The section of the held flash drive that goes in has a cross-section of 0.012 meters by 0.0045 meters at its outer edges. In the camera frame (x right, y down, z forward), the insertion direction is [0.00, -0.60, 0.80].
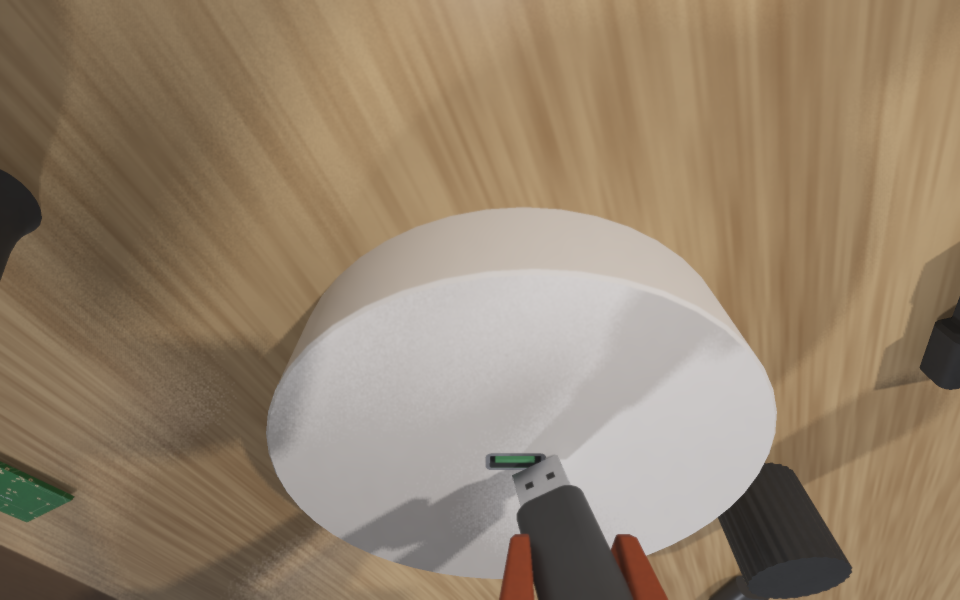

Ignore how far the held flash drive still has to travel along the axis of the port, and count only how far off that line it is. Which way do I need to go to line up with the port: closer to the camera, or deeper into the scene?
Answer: Closer to the camera.
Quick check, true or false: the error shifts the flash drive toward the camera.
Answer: False
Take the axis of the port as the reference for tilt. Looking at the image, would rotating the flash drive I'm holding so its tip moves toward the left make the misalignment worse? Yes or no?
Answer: Yes
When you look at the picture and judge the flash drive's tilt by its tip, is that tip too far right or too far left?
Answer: The tip is too far left.
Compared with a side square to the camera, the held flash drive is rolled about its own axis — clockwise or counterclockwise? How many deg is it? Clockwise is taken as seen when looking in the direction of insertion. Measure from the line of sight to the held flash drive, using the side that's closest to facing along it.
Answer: counterclockwise, 5°
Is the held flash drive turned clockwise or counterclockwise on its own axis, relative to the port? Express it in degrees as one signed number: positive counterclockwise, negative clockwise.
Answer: 23
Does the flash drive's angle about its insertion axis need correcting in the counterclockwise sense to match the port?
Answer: No.
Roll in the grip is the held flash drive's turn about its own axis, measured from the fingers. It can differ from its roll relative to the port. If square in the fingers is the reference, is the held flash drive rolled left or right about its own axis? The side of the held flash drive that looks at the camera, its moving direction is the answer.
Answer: left
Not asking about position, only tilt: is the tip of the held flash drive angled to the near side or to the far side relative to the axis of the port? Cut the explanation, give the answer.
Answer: far side
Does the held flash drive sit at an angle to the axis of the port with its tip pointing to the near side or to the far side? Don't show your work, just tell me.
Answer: far side
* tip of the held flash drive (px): (537, 470)
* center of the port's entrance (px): (515, 461)
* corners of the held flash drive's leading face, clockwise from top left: (511, 474), (556, 453), (563, 467), (518, 487)
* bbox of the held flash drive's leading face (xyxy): [511, 453, 563, 487]
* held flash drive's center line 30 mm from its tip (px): (578, 583)
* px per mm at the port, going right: 4.1
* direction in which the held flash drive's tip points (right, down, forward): [-0.13, -0.32, 0.94]
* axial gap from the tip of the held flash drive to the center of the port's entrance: 2 mm
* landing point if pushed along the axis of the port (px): (536, 463)
